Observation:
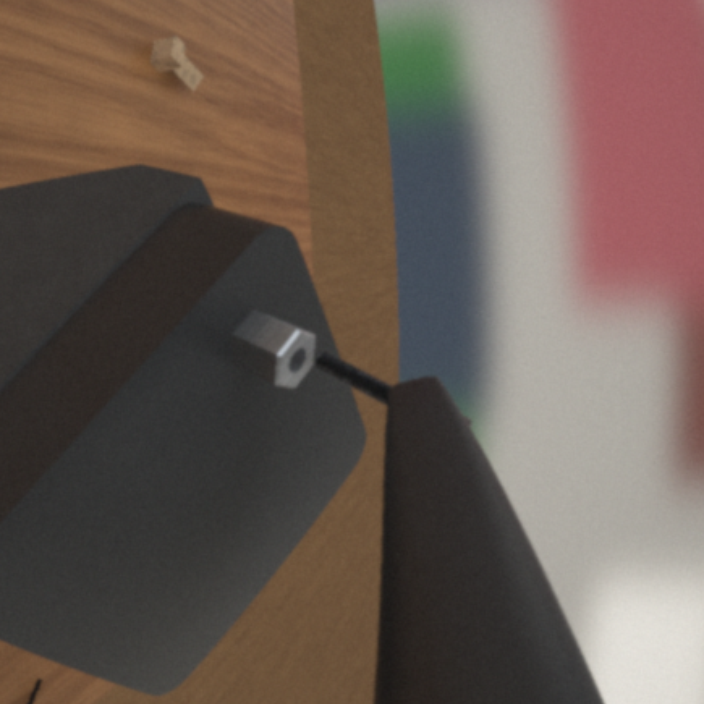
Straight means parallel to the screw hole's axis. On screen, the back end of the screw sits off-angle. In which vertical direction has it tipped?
Down
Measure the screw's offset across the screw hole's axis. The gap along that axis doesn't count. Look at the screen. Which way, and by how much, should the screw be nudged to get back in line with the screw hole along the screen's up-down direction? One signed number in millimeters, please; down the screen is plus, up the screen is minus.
+2 mm
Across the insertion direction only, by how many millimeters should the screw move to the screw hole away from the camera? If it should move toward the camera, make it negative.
-3 mm
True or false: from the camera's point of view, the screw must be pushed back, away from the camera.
False
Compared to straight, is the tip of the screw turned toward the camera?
Yes
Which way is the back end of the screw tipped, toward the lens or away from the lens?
Away from the lens
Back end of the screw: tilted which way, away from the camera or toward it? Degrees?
Away from the camera, 7°
